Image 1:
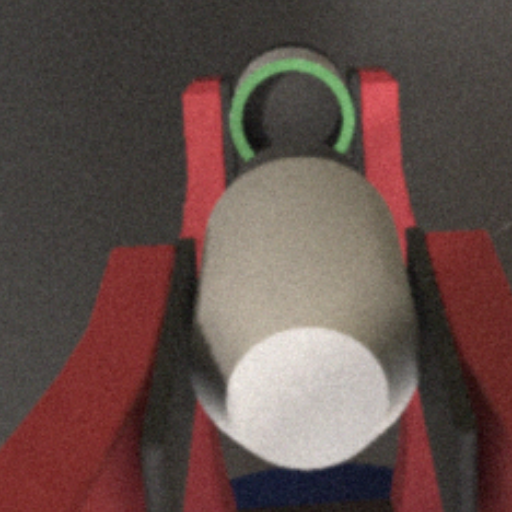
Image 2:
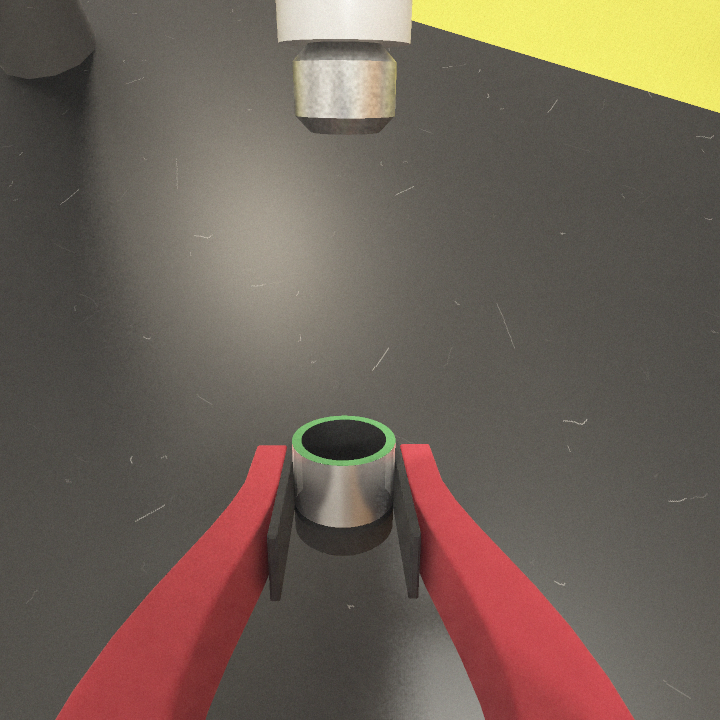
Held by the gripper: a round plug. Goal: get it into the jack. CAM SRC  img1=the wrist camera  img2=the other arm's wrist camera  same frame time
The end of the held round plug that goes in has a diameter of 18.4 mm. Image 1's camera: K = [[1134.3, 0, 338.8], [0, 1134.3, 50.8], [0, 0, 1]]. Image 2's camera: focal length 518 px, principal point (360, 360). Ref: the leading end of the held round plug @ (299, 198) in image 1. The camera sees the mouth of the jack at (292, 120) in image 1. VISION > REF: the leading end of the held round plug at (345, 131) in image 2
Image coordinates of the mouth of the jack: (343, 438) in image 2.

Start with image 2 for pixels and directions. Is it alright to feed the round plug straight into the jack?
No. Tilt the round plug's rear end 8 deg to the far side, pivoting on its tip. Move the round plug 2.8 mm to the near side. Then guide it straight in.
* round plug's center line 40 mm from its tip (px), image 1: (306, 368)
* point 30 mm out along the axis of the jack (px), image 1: (294, 159)
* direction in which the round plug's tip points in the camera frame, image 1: [-0.05, -0.28, 0.96]
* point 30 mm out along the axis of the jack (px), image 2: (343, 307)
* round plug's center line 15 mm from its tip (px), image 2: (344, 37)
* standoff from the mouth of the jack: 62.9 mm
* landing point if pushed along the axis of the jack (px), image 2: (345, 432)
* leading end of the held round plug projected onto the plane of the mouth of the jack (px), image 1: (293, 105)
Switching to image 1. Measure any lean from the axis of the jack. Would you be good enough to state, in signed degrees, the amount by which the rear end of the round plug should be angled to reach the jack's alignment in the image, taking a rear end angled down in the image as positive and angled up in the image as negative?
-8°
